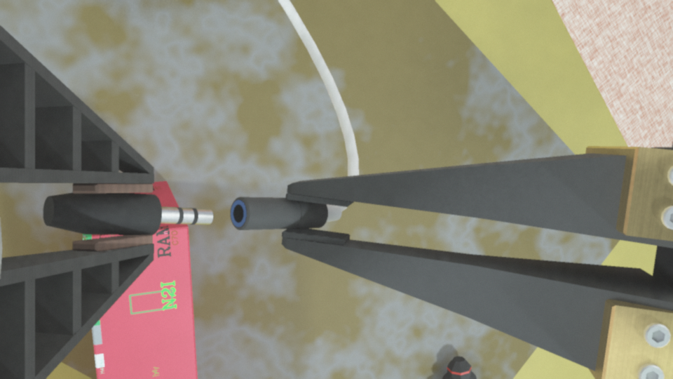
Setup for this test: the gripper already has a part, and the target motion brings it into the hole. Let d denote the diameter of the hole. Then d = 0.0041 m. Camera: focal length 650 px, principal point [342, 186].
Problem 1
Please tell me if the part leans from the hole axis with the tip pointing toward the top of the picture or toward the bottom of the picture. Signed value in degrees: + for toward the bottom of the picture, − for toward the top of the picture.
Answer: 2
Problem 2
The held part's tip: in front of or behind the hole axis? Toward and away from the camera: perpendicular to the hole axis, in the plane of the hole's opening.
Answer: Behind
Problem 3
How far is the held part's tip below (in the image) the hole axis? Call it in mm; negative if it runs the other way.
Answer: 1
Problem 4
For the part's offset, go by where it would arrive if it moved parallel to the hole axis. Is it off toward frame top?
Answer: No
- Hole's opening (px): [238, 213]
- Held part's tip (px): [210, 216]
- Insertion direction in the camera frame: [0.72, 0.02, 0.69]
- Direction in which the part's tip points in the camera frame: [0.72, 0.06, 0.69]
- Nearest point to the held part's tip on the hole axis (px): [215, 213]
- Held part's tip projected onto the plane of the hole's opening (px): [233, 216]
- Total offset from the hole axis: 2 mm
